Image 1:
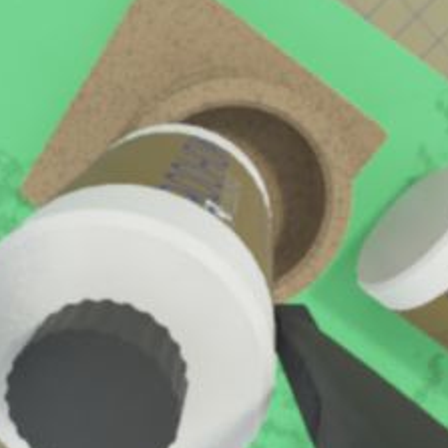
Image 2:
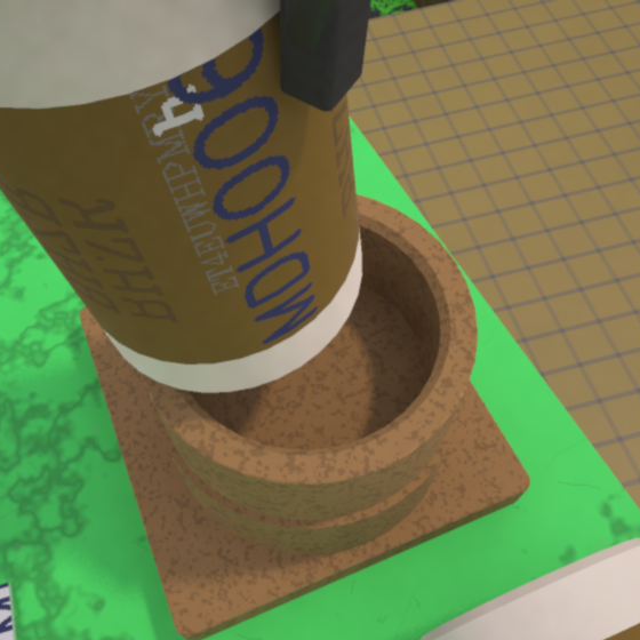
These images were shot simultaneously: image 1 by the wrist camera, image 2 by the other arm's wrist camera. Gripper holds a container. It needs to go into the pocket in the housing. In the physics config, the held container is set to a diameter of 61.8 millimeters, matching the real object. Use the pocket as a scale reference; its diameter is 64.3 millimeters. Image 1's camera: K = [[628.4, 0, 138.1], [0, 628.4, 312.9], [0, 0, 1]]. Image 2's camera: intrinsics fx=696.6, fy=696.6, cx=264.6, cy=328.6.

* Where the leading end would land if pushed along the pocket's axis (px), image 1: (174, 215)
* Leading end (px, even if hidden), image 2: (230, 276)
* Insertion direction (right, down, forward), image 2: [0.06, 0.49, 0.87]
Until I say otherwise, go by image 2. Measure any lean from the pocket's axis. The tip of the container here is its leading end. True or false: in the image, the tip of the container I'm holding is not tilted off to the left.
True
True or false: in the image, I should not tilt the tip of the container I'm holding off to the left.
False
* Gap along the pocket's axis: 7.4 mm
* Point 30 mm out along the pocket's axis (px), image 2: (301, 240)
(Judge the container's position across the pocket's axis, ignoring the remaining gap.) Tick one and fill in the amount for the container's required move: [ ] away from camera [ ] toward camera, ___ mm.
Toward camera, 9.0 mm
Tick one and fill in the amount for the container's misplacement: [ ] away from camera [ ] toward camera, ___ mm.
Away from camera, 9.0 mm
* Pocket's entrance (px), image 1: (229, 206)
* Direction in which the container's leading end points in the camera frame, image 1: [0.18, -0.42, 0.89]
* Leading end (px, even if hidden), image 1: (174, 220)
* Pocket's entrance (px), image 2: (303, 317)
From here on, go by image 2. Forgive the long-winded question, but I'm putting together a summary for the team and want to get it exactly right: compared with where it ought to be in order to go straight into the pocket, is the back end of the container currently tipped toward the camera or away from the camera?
Away
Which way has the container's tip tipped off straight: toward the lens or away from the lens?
Toward the lens, by 2°.
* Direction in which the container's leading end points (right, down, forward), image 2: [0.17, 0.50, 0.85]
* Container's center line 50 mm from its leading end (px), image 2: (168, 113)
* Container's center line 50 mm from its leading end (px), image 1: (149, 276)
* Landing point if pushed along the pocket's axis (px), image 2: (233, 293)
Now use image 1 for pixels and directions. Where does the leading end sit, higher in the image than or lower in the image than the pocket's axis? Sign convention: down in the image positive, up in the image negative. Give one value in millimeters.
3.3
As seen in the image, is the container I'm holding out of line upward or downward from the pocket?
downward
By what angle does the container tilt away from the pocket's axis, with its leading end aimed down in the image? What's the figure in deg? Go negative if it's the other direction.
-3
